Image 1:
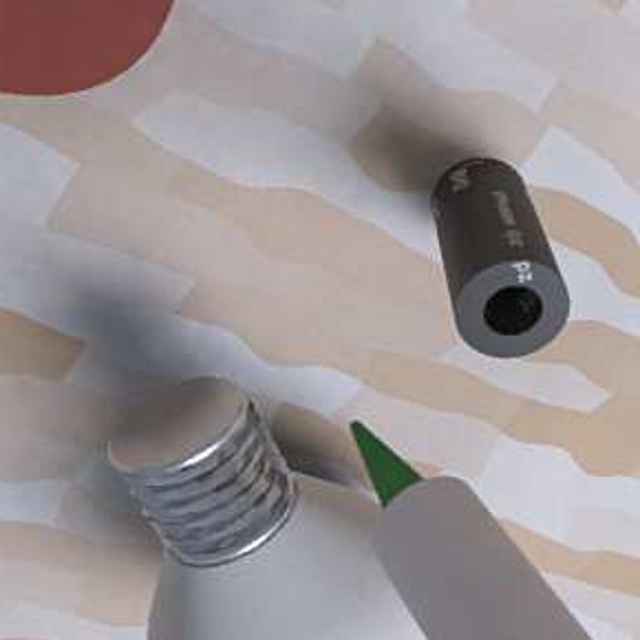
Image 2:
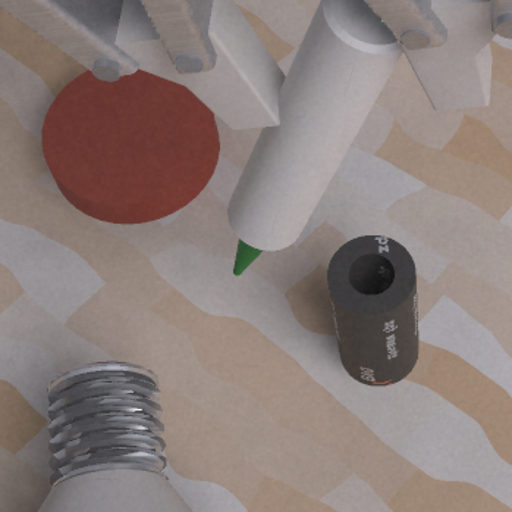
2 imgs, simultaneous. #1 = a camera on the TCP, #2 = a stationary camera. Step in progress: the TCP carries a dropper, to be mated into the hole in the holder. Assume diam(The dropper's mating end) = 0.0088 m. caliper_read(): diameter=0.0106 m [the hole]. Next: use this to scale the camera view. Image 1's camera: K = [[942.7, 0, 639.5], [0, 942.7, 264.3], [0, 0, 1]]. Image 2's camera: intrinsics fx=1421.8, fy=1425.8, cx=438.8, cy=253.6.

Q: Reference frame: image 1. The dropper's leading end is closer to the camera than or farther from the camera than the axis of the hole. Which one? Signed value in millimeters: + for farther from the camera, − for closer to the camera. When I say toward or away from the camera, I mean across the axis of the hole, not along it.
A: 6.5
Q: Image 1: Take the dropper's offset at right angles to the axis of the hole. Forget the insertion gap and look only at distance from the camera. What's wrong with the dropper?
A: Too far from the camera.
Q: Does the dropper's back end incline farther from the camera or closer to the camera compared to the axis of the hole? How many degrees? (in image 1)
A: Closer, 1°
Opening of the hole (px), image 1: (513,311)
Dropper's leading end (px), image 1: (354,425)
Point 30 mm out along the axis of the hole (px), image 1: (546,420)
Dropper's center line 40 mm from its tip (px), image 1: (470,587)
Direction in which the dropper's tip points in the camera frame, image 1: [-0.59, -0.41, 0.70]
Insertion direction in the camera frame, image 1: [-0.27, -0.51, 0.82]
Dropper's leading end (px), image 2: (237,272)
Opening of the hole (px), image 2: (371,274)
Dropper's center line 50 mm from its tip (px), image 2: (295,156)
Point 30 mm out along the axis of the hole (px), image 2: (365,210)
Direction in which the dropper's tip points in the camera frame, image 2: [-0.34, 0.45, 0.83]
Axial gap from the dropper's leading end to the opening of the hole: 14.5 mm
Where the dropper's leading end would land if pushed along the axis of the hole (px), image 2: (245,301)
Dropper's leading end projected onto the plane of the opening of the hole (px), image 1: (352,370)
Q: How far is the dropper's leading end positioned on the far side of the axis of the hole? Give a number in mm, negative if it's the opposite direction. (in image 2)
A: -0.6
